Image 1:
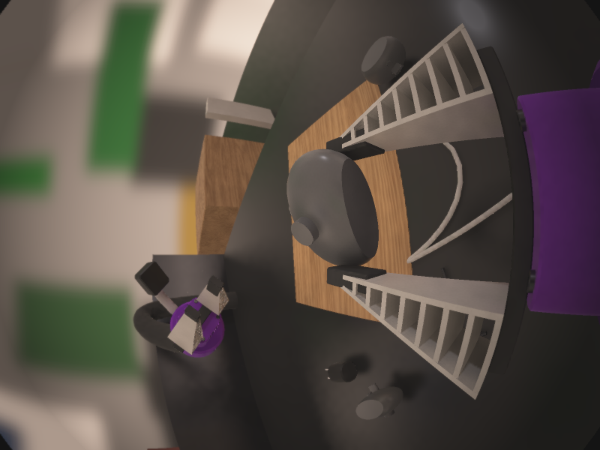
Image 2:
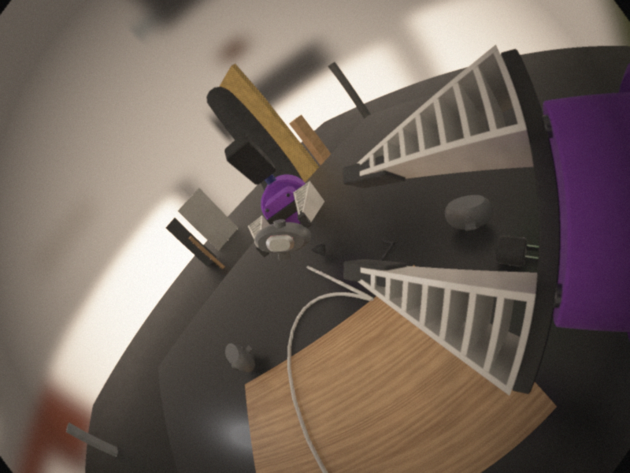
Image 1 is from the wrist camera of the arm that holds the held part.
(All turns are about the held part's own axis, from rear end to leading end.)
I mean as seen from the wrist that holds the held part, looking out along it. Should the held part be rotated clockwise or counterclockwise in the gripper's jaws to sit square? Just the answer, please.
clockwise
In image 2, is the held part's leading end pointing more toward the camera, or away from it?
toward
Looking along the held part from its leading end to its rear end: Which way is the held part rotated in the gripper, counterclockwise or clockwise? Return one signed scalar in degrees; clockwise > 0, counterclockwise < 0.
30.6
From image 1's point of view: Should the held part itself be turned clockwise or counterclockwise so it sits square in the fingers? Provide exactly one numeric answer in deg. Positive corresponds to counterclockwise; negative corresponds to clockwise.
-30.6
